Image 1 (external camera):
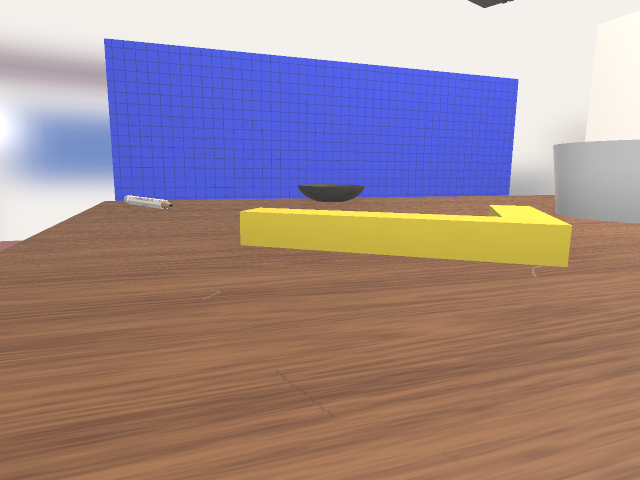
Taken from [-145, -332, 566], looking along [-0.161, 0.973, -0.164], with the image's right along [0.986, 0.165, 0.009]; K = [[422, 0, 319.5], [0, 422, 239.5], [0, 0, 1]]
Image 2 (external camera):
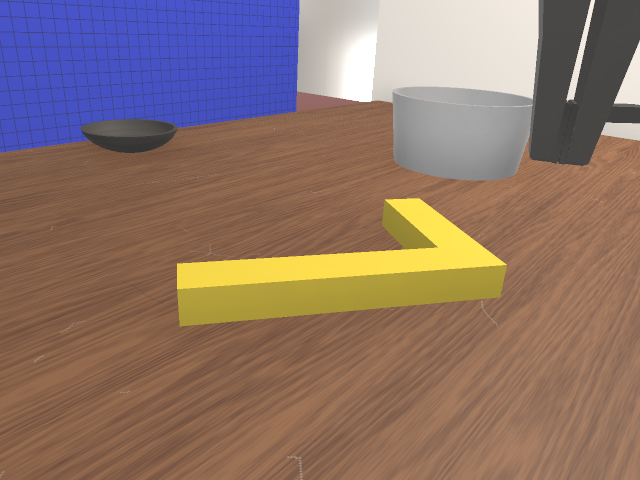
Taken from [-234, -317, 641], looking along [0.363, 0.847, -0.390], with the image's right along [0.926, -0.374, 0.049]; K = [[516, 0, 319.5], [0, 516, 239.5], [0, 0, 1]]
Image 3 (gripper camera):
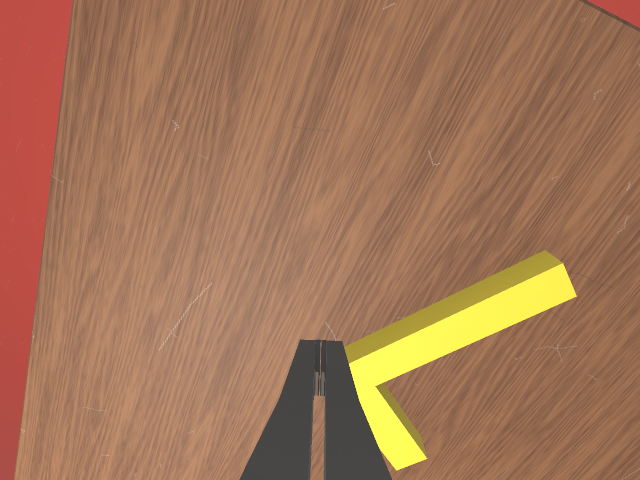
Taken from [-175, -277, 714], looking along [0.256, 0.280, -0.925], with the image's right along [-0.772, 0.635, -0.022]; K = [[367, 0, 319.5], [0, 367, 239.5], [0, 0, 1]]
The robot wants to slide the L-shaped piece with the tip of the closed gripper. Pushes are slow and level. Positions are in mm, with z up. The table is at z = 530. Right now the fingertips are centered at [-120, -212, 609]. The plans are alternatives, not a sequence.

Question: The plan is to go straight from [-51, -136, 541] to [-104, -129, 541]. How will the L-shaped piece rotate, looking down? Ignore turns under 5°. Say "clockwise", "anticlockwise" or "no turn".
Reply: no turn

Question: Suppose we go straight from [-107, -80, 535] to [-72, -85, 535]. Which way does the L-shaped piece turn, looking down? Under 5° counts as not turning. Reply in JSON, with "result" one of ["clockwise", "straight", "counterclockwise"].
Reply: {"result": "clockwise"}
